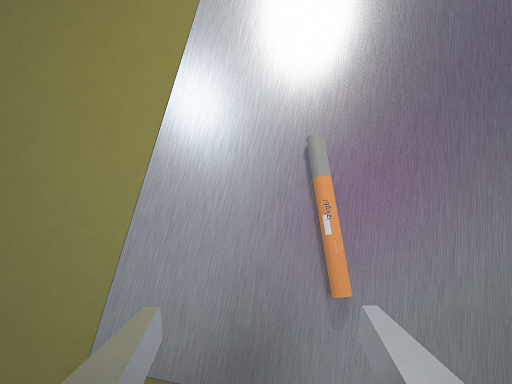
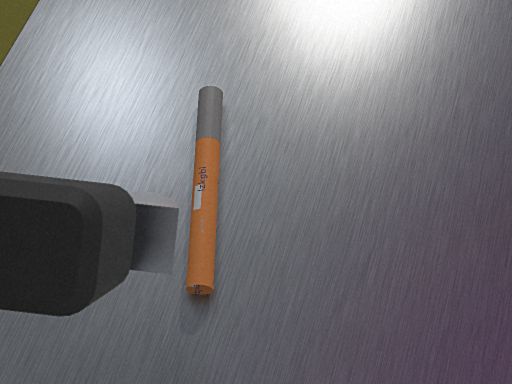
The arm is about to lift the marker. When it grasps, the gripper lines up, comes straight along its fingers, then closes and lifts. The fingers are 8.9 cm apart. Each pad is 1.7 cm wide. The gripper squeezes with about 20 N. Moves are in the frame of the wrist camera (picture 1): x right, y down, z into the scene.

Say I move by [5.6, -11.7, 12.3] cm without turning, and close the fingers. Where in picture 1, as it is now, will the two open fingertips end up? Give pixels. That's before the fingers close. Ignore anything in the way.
[272, 121] and [380, 120]

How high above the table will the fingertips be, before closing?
3.8 cm

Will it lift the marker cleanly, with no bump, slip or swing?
No

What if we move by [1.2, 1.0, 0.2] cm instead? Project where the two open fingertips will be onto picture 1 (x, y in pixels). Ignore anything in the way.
[188, 340] and [383, 340]

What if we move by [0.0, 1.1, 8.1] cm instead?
[195, 290] and [322, 290]
